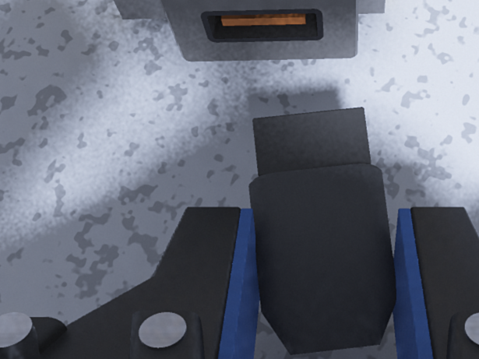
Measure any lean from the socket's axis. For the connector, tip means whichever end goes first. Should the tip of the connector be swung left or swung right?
It should be swung right.
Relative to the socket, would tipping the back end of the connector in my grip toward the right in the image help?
No
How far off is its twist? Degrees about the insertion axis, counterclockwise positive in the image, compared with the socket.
-2
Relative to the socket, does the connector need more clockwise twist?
No.
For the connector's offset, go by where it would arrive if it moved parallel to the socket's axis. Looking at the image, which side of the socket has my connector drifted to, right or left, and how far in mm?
Right, 6.6 mm
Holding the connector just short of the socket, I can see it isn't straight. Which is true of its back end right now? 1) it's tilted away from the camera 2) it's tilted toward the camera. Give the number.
1
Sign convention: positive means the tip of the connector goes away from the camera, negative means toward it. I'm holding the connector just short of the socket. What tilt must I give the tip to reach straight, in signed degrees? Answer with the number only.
10
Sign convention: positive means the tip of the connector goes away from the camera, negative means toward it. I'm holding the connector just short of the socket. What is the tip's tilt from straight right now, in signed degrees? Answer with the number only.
-10
